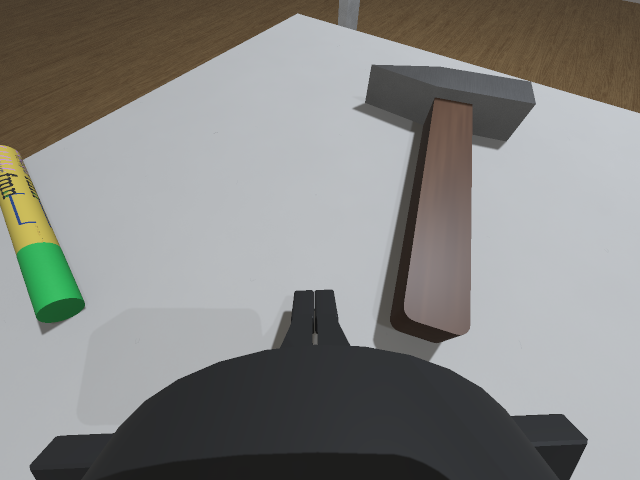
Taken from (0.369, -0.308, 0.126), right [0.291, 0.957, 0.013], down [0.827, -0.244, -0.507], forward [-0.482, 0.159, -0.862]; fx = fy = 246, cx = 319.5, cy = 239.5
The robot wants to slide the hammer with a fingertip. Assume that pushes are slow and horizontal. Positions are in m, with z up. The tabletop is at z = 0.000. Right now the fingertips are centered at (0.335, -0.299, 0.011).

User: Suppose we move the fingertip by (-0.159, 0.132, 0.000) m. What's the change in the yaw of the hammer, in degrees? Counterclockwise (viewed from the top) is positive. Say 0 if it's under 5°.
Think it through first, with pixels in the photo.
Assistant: The push goes from (314, 297) to (408, 83).
In the photo, it goes mostly up.
The center of mass is at (453, 107). Projected to the push's height, it's at (451, 111).
The push's line passes left of the center of mass.
Pushing up, left of the center of mass, turns it clockwise.
Answer: -31

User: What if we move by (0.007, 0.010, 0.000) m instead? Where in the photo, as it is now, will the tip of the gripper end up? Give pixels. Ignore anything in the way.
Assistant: (339, 306)

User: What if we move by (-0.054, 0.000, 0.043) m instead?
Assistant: (278, 149)

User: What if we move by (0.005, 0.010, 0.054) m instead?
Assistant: (351, 245)

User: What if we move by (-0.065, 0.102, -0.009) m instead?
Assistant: (428, 173)
